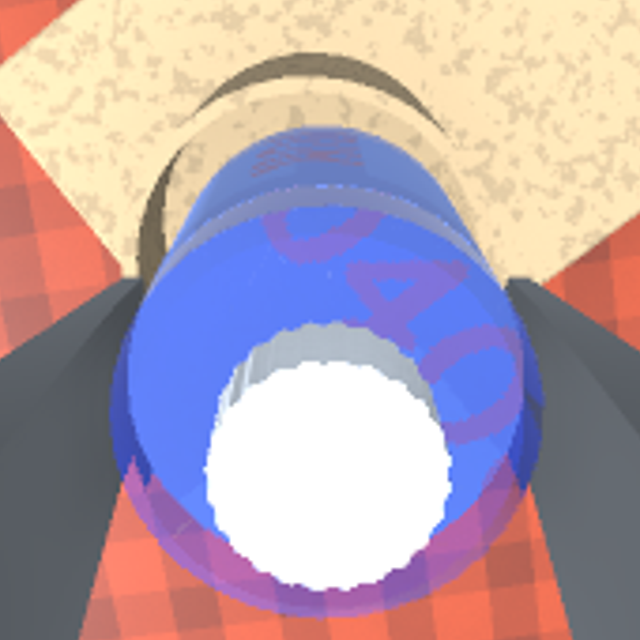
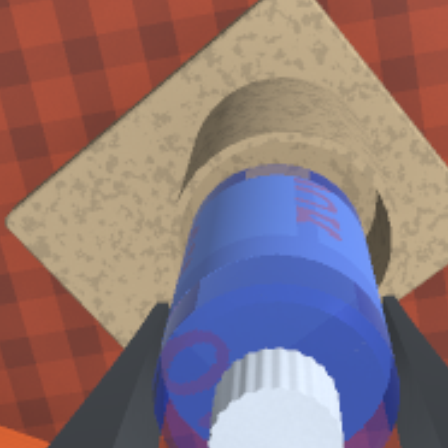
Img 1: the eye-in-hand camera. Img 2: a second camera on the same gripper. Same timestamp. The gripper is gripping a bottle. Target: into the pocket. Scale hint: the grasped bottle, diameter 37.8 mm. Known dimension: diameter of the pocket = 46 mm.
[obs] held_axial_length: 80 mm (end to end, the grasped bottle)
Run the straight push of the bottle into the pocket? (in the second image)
Yes. It's lined up and straight, so push it straight in.

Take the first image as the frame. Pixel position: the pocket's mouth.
(308, 264)

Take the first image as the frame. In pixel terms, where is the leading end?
(322, 265)

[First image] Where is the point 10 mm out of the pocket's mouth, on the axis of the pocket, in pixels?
(307, 281)

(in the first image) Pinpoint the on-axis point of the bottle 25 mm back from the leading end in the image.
(324, 309)

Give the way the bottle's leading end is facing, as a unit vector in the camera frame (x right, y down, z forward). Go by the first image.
[0.00, -0.26, 0.97]

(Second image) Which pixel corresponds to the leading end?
(276, 245)

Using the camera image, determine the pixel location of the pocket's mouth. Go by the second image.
(285, 244)

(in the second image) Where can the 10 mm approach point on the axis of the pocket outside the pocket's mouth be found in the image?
(286, 261)

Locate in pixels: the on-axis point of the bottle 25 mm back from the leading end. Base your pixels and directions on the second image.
(276, 290)

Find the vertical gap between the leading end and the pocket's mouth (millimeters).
0.3

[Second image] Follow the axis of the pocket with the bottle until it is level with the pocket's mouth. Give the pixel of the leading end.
(276, 245)

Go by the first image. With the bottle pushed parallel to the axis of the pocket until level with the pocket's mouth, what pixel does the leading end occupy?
(322, 265)
